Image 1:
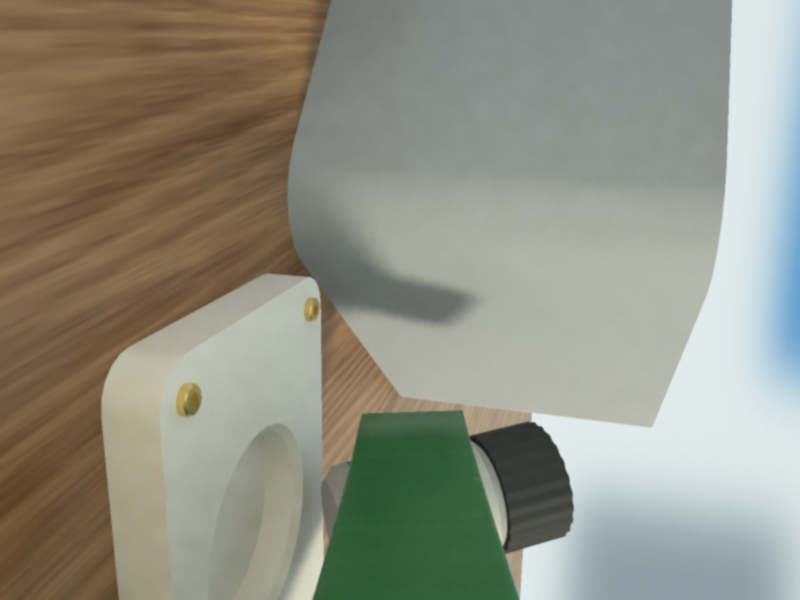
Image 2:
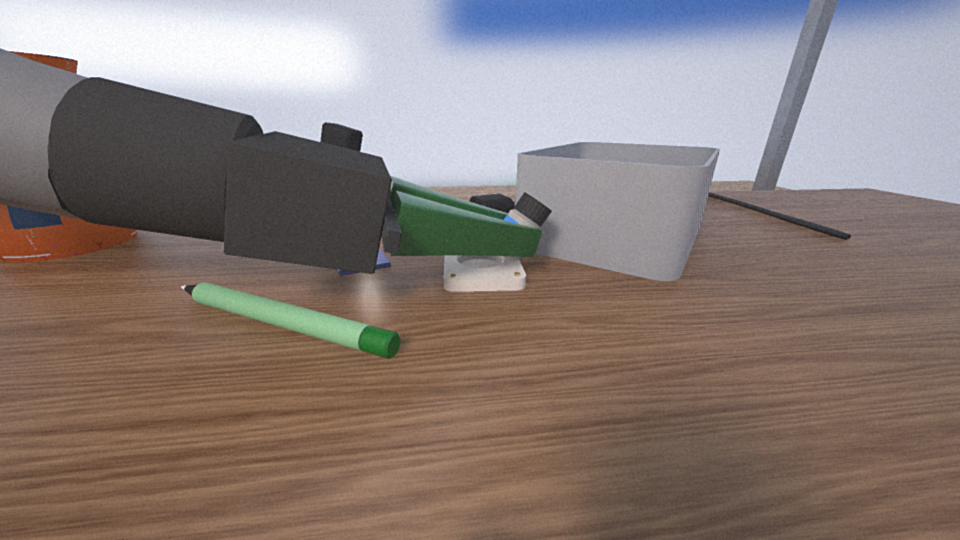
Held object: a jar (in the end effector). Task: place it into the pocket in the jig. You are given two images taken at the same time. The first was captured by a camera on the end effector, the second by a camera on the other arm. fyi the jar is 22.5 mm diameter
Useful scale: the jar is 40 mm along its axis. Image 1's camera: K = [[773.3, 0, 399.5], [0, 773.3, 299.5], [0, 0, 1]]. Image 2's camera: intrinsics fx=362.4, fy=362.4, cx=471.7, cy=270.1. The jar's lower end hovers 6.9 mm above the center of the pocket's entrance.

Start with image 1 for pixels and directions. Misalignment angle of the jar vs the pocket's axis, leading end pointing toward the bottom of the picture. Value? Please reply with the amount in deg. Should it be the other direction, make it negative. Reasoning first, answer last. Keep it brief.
Leading end at [335, 534]
30 mm back along its center line: [496, 491]
If it were straight, that would be at [513, 565]
The difference has a component of 74.3 px toward the top of the picture
At about 6.1 px/mm, that's 74.3 / 6.1 = 12.2 mm
Its back end leans asin(12.2 / 30) = 24° that way, so its leading end points toward the bottom of the picture
So: 24

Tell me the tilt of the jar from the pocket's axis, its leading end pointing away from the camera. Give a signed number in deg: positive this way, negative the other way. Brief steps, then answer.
If it were straight, the jar would be seen about 73° from end-on
It's seen about 99° from end-on
Its back end leans 99 - 73 = 26° further from the camera, so its leading end points nearer to the camera
So: -26

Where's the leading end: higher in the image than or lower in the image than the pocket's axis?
Higher

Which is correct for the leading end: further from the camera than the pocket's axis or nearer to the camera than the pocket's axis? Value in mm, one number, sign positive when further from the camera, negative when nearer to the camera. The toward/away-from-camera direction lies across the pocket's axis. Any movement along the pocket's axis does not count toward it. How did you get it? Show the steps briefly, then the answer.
Image 1: leading end at [335, 534], pocket at [261, 531]
Image 2: leading end at [502, 252], pocket at [480, 258]
Let g be the gap along the axis, d the offset away from image 1's camera, and s the offset downward in image 1
s ≈ -1.5 mm
In image 1 it looks 12.1 mm out along the axis: 0.93 g + 0.37 d = 12.1
In image 2 it looks 14.1 mm across the axis (right is positive): 0.86 d - 0.5 s = 14.1
Solving: g = 6.8 mm, d = 15.5 mm
So: 15.5
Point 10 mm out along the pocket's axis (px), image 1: [323, 542]
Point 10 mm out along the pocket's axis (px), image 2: [480, 244]
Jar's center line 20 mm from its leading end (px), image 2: [520, 227]
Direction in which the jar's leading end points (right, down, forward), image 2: [-0.56, 0.80, 0.21]
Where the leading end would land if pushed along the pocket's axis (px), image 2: [501, 262]
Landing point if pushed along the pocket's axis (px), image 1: [297, 528]
